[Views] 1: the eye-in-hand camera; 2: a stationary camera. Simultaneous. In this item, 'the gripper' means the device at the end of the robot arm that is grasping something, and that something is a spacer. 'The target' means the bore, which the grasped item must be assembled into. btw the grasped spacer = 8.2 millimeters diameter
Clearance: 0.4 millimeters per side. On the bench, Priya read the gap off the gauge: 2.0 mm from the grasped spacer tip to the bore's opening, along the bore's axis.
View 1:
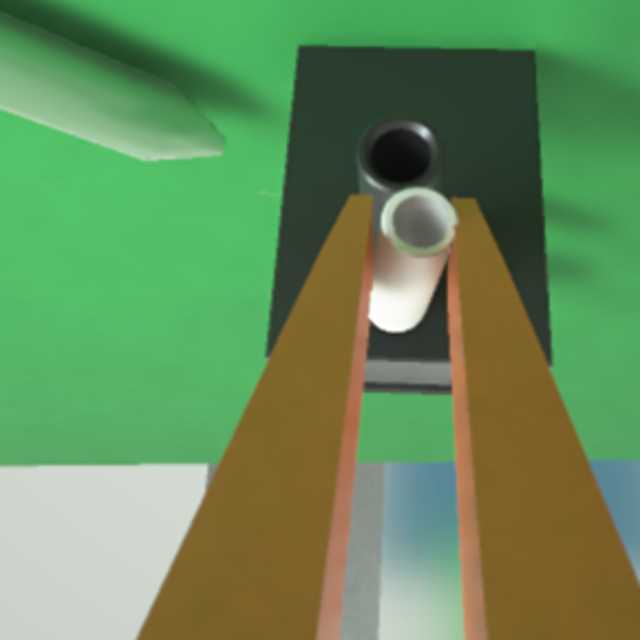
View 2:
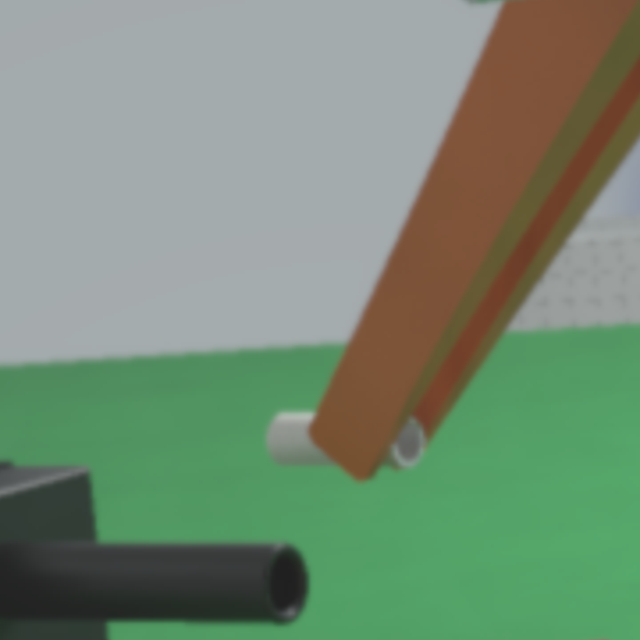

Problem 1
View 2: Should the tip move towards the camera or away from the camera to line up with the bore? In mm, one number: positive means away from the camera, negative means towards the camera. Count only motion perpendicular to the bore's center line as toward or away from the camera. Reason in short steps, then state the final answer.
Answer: View 2: tip at (283, 439), bore at (287, 584)
View 1: tip at (395, 300), bore at (401, 152)
Let g be the gap along the axis, d the offset away from view 2's camera, and s the offset downward in view 2
s ≈ -23.0 mm
In view 2 it looks -0.9 mm out along the axis: 0.82 g + 0.57 d + 0.01 s = -0.9
In view 1 it looks -0.8 mm across the axis (right is positive): -0.98 d + 0.2 s = -0.8
Solving: g = 1.9 mm, d = -3.9 mm
Answer: 3.9

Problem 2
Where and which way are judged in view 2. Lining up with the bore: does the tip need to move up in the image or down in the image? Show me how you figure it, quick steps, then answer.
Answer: Tip at (283, 439), bore at (287, 584)
Gap along the axis ≈ 2.0 mm
Pushed straight in, it lands at (273, 440)
Its miss has a component of 144.0 px up in the image
Scale that way ≈ 6.26 px/mm
Offset = 144.0 / 6.26 = 23.0 mm
Answer: down

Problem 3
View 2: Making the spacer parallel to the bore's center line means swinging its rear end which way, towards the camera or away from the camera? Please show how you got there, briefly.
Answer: Tip at (283, 439)
20 mm back along its center line: (380, 441)
If it were straight, that would be at (388, 438)
The difference has a component of 7.6 px towards the camera
At about 3.51 px/mm, that's 7.6 / 3.51 = 2.2 mm
Its rear end leans asin(2.2 / 20) = 6° that way, so its tip points away from the camera
Answer: away
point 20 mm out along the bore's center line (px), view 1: (401, 76)
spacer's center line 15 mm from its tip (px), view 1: (408, 258)
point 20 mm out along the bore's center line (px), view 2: (391, 585)
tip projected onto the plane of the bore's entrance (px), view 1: (395, 305)

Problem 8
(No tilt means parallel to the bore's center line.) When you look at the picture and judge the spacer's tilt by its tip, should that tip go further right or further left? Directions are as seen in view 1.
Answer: The tip should go further right.
